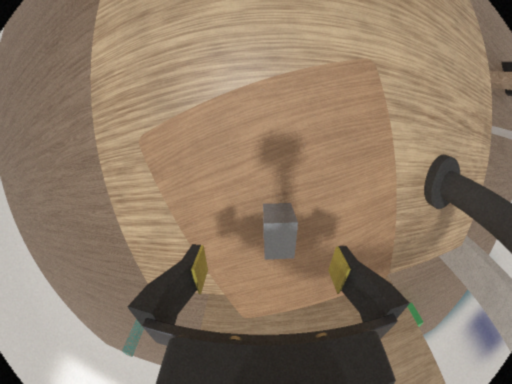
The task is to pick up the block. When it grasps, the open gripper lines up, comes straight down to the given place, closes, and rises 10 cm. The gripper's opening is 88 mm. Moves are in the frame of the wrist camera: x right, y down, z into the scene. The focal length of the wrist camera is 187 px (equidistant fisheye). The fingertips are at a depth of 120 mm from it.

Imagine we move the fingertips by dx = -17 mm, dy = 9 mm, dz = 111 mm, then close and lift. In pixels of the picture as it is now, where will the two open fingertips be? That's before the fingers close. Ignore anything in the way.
[215, 234] and [284, 236]

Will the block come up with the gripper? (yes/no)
no

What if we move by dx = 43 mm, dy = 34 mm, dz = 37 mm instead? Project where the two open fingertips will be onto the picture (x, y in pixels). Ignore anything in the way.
[266, 279] and [353, 273]

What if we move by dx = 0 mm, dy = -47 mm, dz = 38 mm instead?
[216, 190] and [317, 192]
